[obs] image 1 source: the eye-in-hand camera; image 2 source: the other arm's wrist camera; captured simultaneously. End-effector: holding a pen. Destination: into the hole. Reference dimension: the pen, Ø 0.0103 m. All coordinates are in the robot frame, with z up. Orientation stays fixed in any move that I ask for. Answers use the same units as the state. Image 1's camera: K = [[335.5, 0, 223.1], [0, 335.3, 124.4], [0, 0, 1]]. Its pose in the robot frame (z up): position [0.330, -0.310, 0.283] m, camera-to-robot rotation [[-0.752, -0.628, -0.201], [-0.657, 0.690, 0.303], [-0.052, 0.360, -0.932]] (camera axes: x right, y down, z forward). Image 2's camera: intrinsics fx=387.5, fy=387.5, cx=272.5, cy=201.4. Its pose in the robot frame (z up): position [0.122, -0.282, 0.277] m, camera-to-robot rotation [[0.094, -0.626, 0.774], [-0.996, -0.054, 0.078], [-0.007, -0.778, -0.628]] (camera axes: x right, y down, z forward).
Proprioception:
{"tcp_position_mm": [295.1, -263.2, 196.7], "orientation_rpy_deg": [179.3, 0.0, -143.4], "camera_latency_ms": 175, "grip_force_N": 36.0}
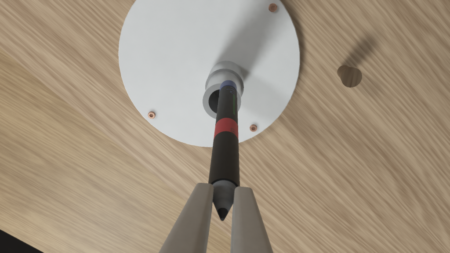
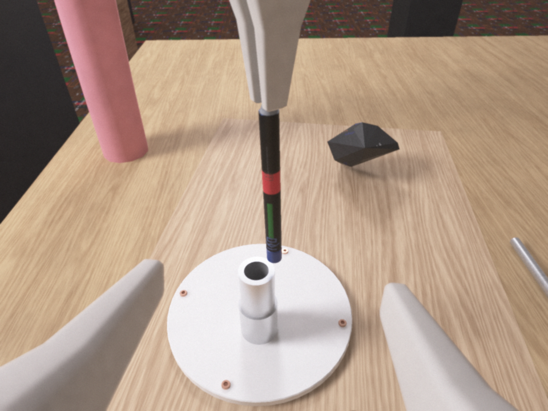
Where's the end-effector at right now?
[295.1, -263.2, 196.7]
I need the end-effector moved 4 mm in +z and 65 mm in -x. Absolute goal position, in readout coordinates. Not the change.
[230.1, -263.2, 200.7]
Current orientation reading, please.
[179.3, 0.0, -143.4]
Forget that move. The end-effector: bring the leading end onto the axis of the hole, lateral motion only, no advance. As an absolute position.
[290.8, -251.3, 196.7]
